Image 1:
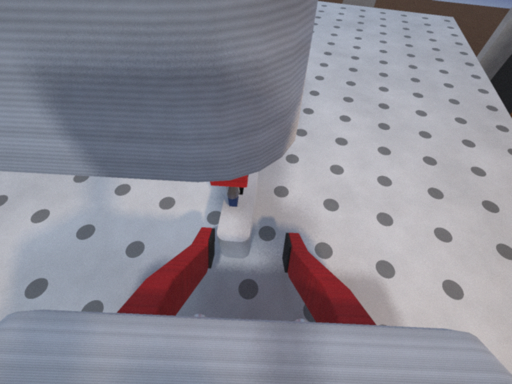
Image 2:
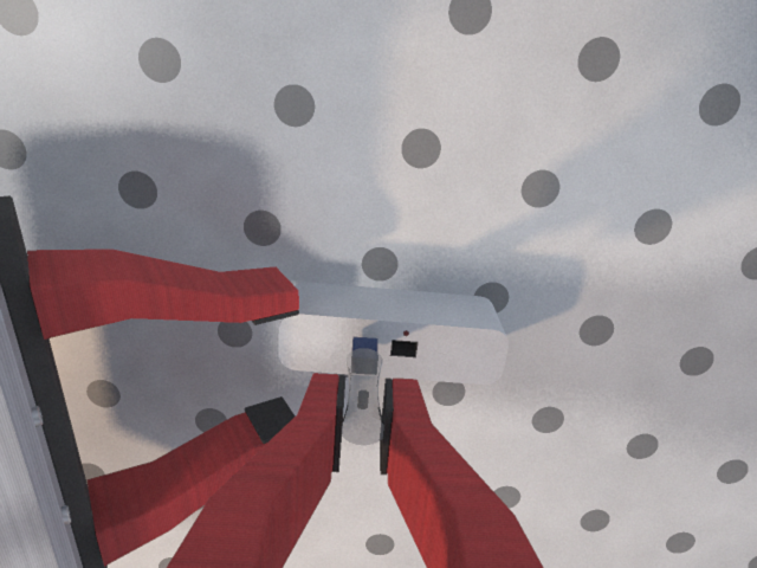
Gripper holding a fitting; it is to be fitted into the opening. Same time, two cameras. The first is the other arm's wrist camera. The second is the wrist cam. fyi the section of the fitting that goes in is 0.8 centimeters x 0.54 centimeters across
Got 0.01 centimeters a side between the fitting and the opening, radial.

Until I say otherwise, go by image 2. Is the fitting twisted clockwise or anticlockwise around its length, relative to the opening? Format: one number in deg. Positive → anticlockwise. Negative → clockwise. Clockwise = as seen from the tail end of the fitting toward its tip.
1
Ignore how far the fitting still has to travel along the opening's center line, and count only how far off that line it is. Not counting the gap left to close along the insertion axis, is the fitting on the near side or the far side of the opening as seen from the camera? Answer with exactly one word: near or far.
near
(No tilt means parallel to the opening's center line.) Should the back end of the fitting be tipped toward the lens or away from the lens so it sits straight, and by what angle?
Away from the lens, 2°
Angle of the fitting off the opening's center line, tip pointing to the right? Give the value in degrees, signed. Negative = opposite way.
0
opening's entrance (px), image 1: (239, 189)
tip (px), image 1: (234, 202)
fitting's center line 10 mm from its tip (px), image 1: (232, 193)
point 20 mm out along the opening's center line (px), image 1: (238, 170)
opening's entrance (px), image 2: (404, 348)
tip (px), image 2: (364, 344)
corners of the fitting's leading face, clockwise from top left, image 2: (352, 336), (377, 337), (376, 352), (351, 351)
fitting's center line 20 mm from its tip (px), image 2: (364, 377)
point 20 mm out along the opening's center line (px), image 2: (407, 382)
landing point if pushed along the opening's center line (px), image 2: (364, 340)
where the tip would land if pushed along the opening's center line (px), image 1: (234, 204)
